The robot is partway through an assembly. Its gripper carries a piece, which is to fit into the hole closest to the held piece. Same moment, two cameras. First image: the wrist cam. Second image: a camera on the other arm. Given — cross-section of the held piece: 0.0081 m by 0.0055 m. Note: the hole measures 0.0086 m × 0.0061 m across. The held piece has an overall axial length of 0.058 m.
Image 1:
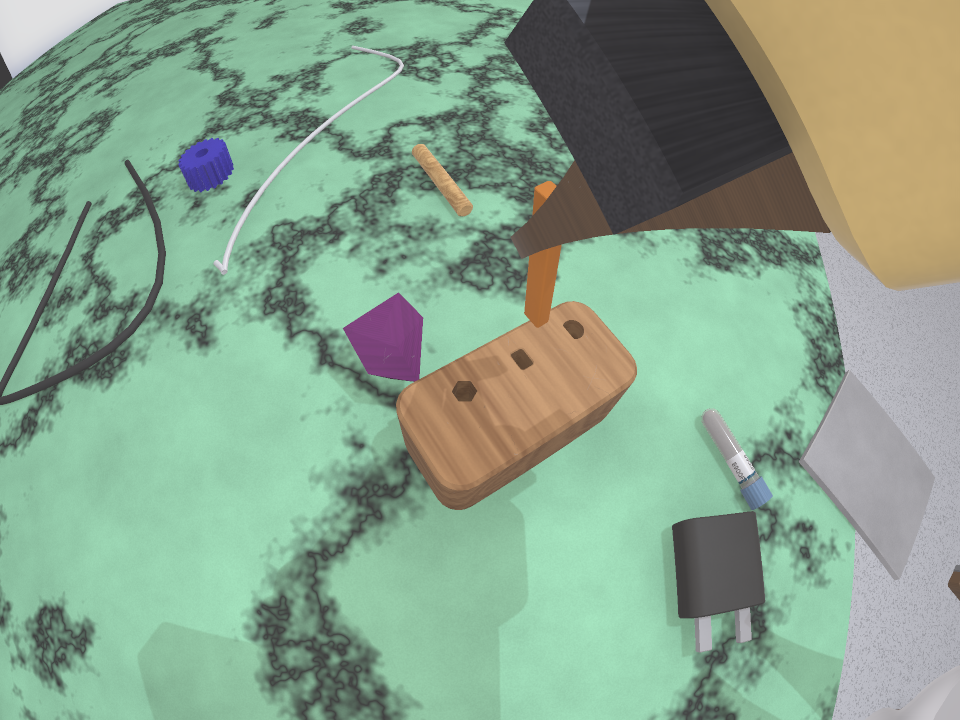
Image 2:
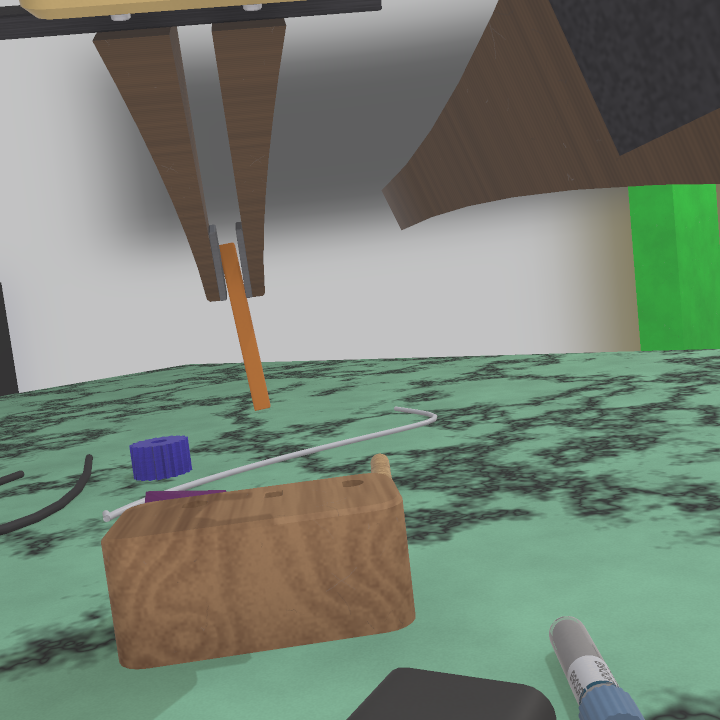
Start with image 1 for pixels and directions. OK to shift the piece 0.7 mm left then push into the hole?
Not yet. Tilt the piece's top 4.7° right and 2.9° away from the camera, pivoting on its tip. Then make that move, and slide it straight in.
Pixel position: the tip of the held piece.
(536, 317)
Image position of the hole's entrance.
(522, 358)
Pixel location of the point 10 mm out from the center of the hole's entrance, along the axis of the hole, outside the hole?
(525, 346)
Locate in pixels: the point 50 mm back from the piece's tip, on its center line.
(549, 213)
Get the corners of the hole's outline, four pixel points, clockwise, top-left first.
(509, 354), (521, 347), (534, 363), (522, 370)
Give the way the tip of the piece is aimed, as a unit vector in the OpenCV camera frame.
[0.04, 0.47, 0.88]
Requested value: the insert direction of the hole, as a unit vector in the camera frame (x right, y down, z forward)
[-0.05, 0.49, 0.87]
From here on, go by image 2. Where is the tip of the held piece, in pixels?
(262, 408)
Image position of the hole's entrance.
(273, 493)
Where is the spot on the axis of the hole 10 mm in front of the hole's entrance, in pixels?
(269, 466)
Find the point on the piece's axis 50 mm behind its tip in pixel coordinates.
(231, 267)
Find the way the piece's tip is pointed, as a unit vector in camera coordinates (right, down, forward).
[0.21, 0.98, 0.08]
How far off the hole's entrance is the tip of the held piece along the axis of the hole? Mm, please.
30.8 mm
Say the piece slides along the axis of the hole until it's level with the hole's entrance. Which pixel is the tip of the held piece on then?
(273, 494)
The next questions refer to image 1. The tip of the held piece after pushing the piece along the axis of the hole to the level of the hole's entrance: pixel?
(523, 359)
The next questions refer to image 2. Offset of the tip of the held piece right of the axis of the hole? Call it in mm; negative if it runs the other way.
0.2
